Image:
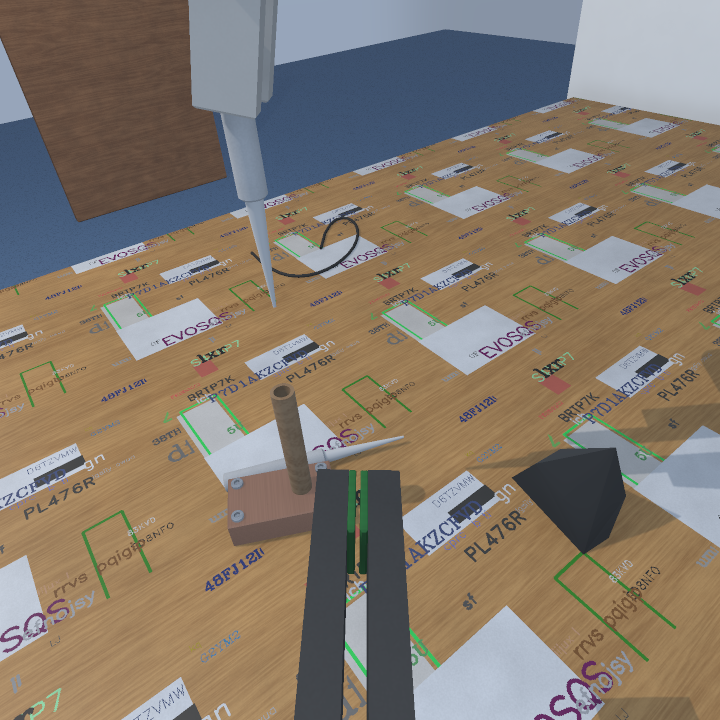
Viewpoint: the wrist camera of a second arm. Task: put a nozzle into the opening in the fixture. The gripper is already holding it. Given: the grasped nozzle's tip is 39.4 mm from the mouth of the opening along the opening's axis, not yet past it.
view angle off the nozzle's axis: 57.2 degrees
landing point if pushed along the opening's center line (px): (287, 374)
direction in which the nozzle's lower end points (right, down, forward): [0.06, 0.78, 0.62]
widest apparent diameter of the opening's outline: 17 px
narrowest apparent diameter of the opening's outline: 11 px
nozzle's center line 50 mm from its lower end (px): (253, 198)
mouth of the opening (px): (282, 391)
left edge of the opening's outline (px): (273, 393)
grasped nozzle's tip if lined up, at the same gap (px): (267, 323)
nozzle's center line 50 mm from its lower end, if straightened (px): (253, 198)
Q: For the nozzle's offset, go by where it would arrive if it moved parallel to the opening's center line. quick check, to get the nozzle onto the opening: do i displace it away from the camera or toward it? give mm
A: toward the camera, 11.6 mm
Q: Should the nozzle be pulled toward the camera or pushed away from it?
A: pulled
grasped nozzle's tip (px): (274, 306)
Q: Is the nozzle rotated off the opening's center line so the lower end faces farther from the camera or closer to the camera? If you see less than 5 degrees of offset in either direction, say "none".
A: none
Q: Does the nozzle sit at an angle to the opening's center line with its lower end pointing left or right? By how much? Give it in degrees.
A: 0.0 degrees
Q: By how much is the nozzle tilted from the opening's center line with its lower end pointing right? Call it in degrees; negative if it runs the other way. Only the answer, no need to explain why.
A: 0.0
